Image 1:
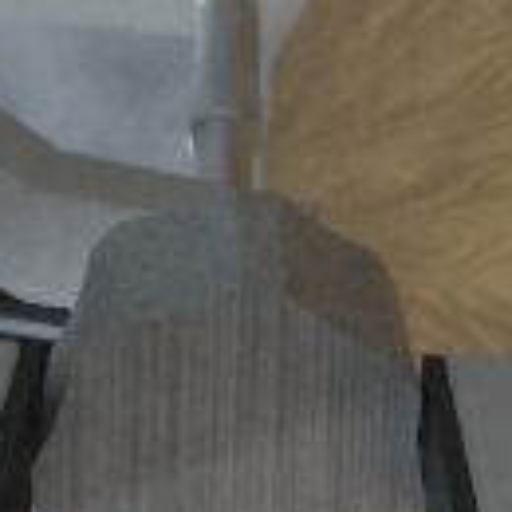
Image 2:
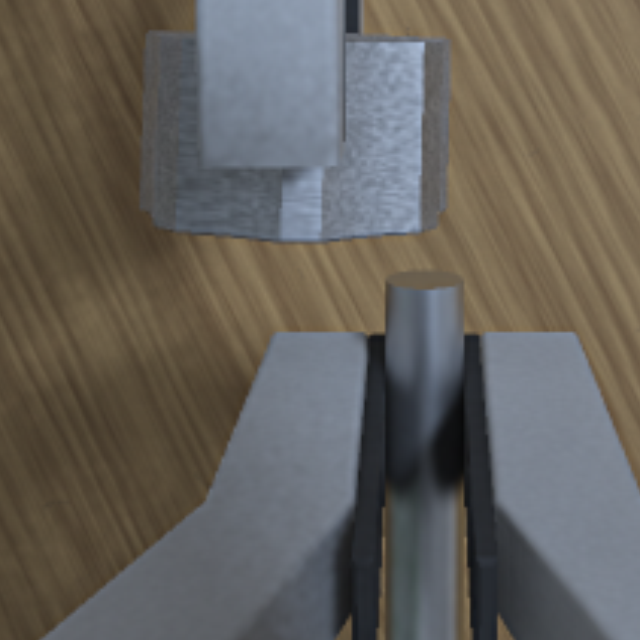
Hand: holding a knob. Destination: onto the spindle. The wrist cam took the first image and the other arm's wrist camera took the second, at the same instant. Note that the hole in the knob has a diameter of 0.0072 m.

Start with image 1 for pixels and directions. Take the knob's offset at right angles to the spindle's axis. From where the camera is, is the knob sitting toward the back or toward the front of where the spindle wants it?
front

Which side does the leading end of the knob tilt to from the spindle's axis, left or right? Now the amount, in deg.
1° left

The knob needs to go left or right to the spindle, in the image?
Left

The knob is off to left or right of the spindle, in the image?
Right

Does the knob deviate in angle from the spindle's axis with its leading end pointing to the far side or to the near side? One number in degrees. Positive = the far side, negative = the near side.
-1

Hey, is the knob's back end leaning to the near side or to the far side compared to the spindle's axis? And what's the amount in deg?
1° to the far side
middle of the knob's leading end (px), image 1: [230, 348]
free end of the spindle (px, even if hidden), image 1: [214, 438]
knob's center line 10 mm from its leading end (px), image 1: [232, 422]
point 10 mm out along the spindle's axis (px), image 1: [211, 511]
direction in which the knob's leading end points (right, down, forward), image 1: [-0.04, -0.25, 0.97]
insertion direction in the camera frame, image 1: [-0.01, -0.23, 0.97]
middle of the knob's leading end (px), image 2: [295, 213]
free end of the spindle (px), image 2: [424, 279]
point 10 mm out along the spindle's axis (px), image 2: [424, 166]
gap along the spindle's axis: 5.7 mm
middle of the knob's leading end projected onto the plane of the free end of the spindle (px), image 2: [295, 276]
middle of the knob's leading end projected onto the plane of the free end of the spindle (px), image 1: [231, 313]
